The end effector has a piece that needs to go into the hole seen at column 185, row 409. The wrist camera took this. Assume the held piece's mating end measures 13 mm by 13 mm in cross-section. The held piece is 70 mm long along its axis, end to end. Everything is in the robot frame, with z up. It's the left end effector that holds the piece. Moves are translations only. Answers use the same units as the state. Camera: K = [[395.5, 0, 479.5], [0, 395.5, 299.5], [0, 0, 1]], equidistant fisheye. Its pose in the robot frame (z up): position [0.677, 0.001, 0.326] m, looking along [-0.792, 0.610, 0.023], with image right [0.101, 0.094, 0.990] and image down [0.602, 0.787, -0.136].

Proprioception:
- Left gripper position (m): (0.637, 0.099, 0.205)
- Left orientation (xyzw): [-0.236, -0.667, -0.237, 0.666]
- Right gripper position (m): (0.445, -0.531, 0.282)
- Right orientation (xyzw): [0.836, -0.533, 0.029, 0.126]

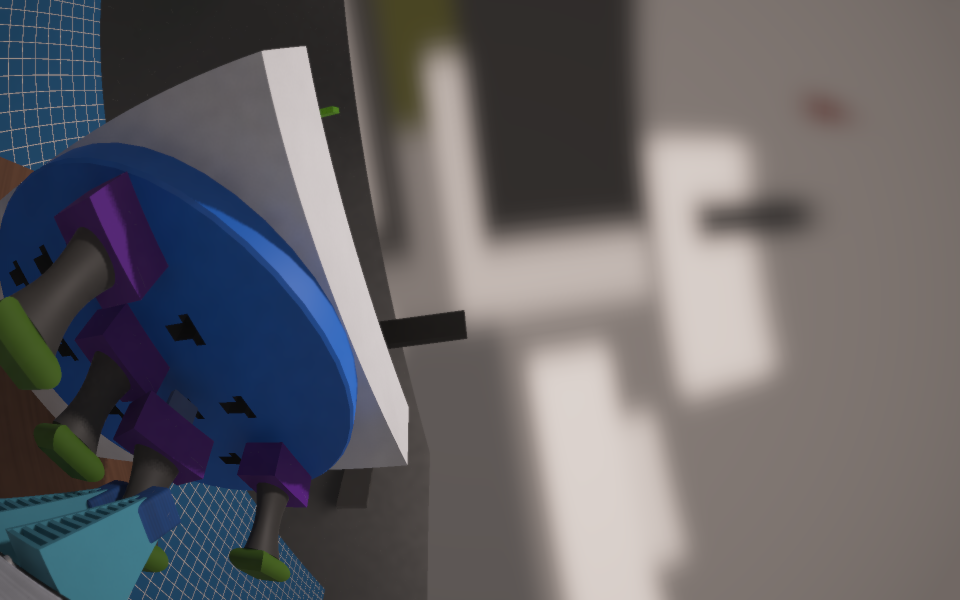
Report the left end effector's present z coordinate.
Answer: 0.205 m

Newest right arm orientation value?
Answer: [0.836, -0.533, 0.029, 0.126]

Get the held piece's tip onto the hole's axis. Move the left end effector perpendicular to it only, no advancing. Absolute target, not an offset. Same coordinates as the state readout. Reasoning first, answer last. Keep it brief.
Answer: Now at (0.637, 0.099, 0.205)
Move by (0.000, 0.013, -0.010)
x: 0.637 + 0.000 = 0.637
y: 0.099 + 0.013 = 0.112
z: 0.205 - 0.010 = 0.195
Final answer: (0.637, 0.112, 0.195)
